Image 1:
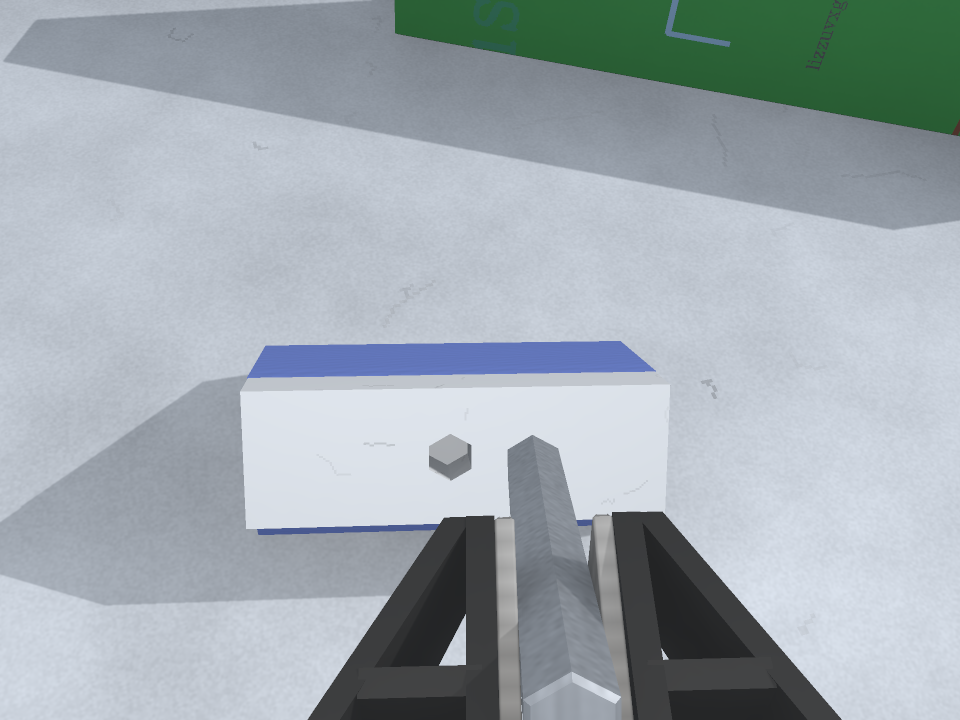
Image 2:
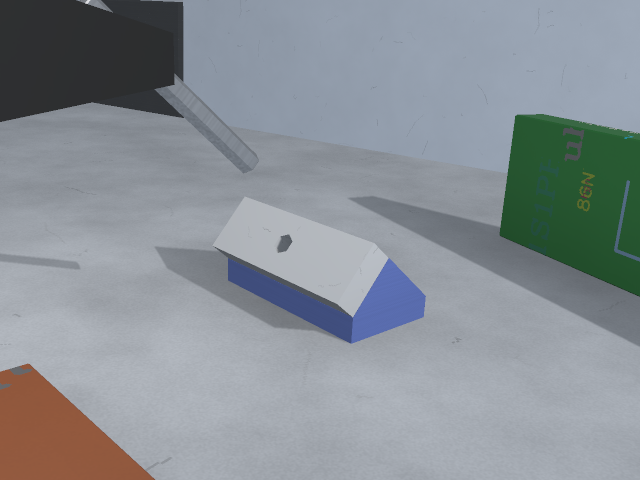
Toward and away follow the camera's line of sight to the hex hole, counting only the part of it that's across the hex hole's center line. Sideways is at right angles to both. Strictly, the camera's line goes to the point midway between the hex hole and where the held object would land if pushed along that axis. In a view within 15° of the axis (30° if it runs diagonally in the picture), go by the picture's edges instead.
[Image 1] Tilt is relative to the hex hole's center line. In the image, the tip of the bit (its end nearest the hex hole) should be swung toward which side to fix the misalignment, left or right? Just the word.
left
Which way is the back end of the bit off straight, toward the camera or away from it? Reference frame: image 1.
Toward the camera, by 4°.
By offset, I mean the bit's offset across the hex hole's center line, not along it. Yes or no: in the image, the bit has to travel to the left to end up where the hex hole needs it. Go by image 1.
Yes
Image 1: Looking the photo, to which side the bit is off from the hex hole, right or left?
Right
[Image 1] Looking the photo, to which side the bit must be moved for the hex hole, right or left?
Left
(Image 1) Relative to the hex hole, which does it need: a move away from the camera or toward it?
away
